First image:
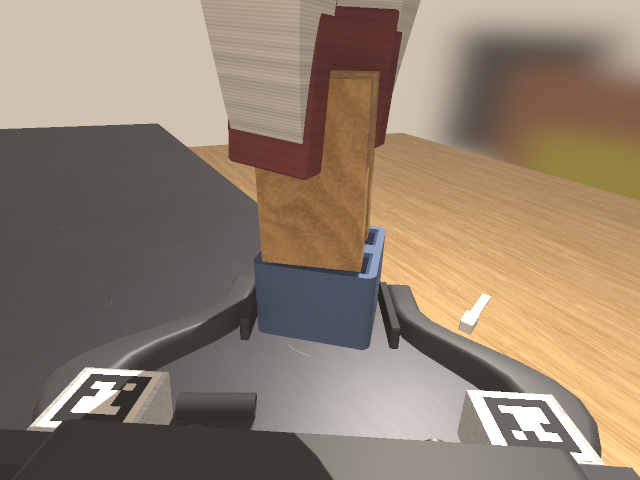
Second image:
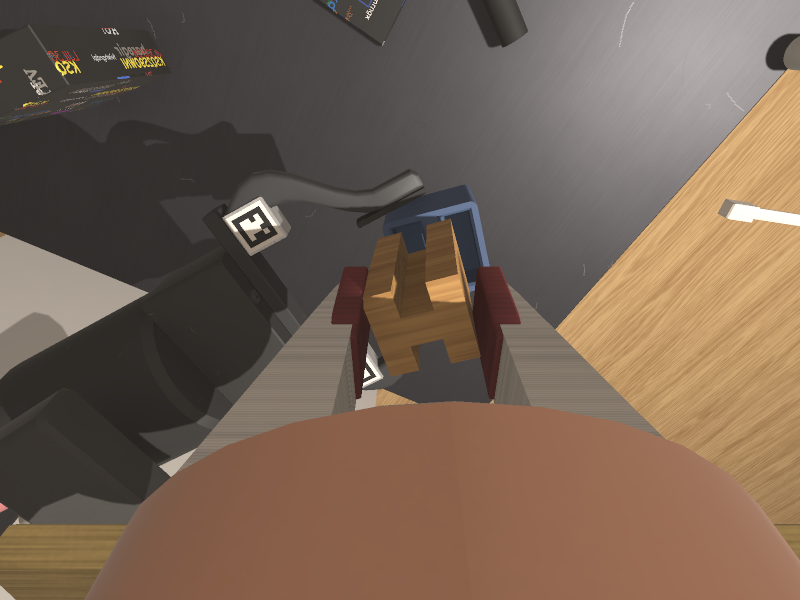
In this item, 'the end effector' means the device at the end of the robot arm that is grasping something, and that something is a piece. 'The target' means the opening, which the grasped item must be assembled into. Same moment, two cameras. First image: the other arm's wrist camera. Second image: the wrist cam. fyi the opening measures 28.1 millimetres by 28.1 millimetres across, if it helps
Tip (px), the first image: (320, 243)
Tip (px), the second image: (424, 262)
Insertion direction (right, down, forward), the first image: [-0.02, 0.90, 0.44]
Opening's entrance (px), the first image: (325, 243)
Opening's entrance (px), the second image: (439, 256)
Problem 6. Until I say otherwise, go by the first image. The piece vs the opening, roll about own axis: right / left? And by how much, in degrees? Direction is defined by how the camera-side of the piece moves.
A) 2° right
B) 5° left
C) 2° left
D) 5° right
A
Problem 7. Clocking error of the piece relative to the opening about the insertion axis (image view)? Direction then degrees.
CCW 2 deg
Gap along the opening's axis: 2.5 mm
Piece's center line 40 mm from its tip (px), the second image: (422, 318)
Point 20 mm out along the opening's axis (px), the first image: (327, 180)
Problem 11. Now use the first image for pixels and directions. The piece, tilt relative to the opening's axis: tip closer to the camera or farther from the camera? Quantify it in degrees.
Farther, 1°
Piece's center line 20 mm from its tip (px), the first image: (320, 177)
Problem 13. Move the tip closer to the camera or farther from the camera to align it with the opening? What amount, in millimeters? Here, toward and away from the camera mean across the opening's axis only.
Farther, 5.4 mm
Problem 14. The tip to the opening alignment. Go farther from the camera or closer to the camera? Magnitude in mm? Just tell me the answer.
Farther, 5.4 mm
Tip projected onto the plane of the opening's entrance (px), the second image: (424, 259)
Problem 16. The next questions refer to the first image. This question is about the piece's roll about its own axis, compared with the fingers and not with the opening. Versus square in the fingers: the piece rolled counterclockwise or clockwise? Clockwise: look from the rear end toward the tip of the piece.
Counterclockwise
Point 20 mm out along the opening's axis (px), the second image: (441, 280)
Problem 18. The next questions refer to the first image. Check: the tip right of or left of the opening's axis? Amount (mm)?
Left, 1.5 mm
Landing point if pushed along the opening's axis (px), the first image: (319, 251)
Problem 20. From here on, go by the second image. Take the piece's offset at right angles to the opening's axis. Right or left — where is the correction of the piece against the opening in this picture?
Right
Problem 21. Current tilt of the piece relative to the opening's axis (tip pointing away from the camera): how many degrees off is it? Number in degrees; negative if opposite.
1
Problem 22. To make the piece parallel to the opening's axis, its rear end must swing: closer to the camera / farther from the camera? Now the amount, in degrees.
Farther, 1°
